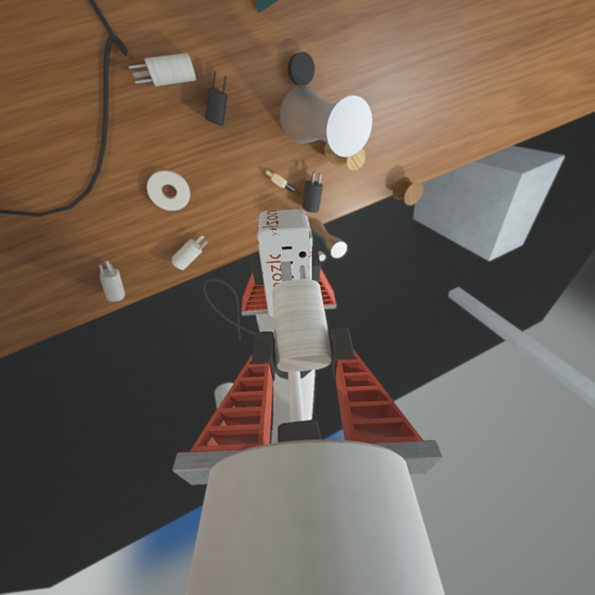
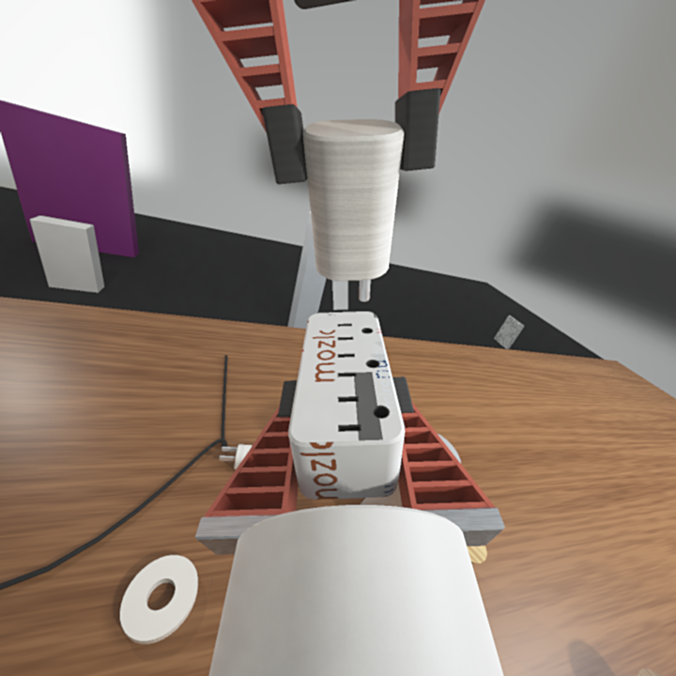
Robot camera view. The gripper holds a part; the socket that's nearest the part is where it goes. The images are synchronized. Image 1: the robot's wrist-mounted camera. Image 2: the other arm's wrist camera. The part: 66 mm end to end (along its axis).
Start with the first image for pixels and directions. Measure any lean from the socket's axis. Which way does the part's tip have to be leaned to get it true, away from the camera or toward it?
Away

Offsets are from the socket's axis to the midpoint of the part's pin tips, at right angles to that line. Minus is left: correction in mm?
2 mm
